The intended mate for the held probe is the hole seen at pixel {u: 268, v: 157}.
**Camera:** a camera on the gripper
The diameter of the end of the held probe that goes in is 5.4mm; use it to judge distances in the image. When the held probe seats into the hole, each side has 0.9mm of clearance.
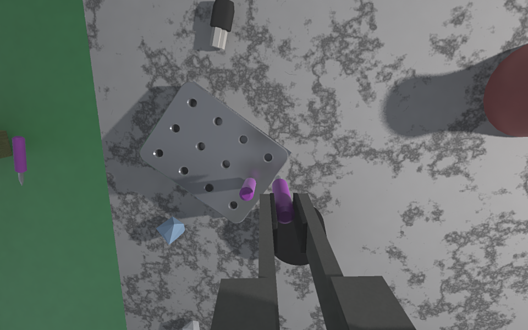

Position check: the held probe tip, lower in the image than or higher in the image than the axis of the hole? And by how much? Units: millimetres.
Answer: lower, 9.5 mm
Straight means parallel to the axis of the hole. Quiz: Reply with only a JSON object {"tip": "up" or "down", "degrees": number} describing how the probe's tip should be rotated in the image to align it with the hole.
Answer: {"tip": "down", "degrees": 11}
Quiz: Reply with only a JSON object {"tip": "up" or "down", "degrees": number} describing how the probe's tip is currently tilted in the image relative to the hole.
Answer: {"tip": "up", "degrees": 11}
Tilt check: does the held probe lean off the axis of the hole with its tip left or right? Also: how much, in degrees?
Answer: left, 1 degree
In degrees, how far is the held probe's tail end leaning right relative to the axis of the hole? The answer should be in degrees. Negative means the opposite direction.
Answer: 1
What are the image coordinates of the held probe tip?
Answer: (277, 175)
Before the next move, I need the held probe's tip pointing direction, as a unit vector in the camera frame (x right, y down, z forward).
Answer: [-0.01, -0.30, 0.95]
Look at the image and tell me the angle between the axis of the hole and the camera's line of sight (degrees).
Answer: 5 degrees
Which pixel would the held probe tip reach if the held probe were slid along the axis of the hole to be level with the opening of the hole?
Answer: (275, 168)
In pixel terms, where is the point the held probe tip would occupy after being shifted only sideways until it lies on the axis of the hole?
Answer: (268, 162)
